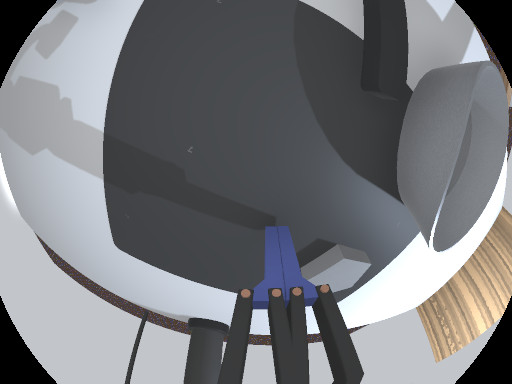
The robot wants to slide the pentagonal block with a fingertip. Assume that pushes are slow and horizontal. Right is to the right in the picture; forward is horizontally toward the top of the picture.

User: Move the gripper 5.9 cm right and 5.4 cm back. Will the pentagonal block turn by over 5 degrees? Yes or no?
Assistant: No

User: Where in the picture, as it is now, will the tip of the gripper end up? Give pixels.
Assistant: (329, 267)

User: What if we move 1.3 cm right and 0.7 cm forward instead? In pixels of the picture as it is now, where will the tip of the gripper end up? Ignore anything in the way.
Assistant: (294, 224)

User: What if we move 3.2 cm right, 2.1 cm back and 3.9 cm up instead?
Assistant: (322, 288)
